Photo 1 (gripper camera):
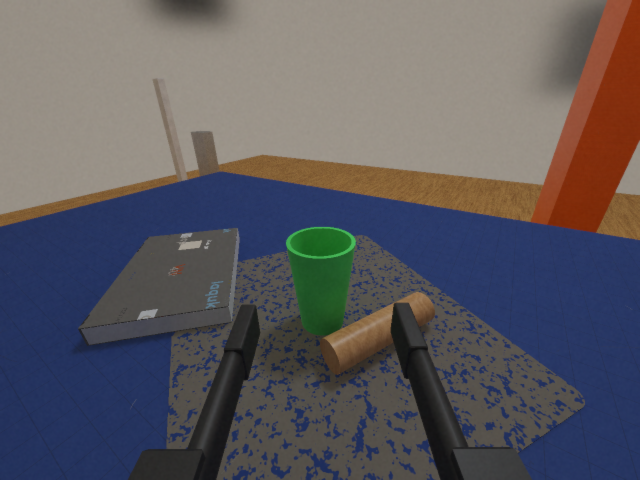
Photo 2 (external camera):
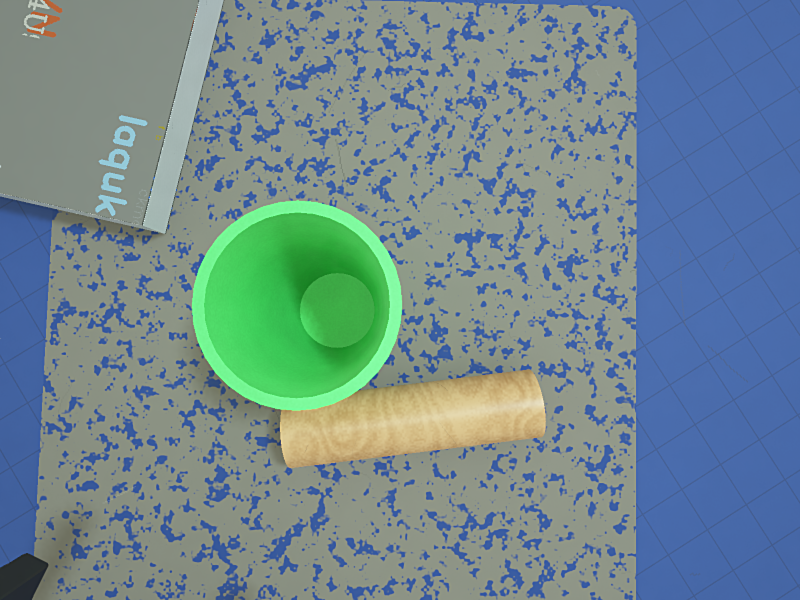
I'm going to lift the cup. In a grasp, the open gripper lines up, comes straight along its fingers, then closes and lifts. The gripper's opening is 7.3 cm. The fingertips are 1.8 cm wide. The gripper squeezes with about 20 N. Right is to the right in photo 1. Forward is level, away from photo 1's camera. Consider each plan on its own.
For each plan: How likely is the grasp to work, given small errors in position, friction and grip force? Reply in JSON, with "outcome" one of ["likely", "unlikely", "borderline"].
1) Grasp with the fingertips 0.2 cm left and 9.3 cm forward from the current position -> {"outcome": "likely"}
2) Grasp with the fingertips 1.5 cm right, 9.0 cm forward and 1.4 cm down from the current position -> {"outcome": "unlikely"}
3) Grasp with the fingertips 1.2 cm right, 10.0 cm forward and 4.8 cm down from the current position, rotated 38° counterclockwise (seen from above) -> {"outcome": "borderline"}
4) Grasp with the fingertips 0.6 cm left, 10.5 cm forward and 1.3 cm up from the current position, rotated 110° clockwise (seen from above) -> {"outcome": "unlikely"}
